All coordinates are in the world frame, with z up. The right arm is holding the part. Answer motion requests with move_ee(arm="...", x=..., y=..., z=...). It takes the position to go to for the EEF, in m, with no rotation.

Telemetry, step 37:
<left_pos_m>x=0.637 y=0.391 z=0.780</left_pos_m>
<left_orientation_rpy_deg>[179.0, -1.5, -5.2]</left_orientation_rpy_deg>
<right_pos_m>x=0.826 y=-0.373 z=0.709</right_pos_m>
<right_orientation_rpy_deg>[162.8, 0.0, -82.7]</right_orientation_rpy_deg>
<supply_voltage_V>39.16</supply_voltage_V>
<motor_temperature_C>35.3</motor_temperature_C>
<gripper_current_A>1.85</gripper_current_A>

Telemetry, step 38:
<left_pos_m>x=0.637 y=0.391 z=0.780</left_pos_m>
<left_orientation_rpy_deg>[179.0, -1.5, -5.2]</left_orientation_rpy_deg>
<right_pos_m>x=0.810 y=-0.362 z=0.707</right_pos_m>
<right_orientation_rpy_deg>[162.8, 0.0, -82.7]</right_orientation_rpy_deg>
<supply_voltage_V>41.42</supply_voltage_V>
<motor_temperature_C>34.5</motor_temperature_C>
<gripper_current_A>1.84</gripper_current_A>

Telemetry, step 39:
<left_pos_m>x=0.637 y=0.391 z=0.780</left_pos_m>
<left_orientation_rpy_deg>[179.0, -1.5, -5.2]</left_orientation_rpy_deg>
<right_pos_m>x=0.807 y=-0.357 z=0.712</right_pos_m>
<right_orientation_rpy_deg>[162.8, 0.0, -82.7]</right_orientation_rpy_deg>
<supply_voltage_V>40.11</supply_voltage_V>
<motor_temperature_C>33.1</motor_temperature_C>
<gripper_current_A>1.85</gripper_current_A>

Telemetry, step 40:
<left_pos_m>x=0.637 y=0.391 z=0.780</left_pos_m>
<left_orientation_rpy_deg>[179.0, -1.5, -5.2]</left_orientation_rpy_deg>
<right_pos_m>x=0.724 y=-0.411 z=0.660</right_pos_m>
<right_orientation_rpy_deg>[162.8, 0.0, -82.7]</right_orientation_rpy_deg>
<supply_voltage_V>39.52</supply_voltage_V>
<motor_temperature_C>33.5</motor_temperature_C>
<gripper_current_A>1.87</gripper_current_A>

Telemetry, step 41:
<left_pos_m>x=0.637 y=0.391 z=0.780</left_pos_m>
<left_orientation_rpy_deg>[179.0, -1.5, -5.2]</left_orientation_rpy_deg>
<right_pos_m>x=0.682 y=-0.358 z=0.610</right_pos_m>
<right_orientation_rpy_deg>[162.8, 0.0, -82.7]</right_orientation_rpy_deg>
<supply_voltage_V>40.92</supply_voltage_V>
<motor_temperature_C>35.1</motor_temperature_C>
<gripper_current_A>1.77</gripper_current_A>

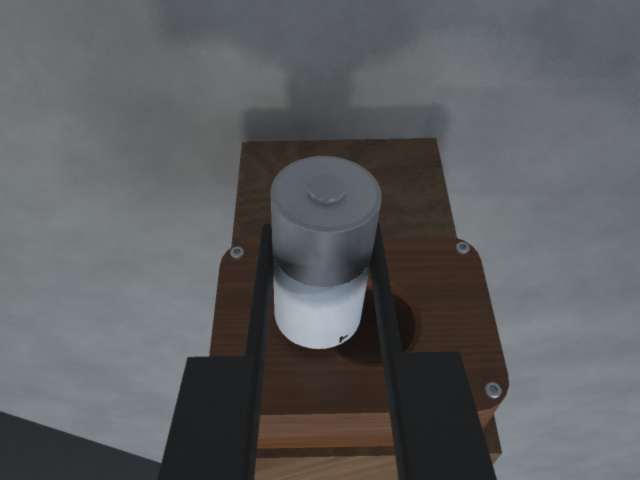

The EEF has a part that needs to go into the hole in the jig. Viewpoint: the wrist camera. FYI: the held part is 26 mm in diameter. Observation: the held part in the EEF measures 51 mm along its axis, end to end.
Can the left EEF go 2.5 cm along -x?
move_ee(arm="left", x=0.612, y=0.391, z=0.780)
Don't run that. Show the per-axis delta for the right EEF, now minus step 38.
x=-0.128 y=0.004 z=-0.097
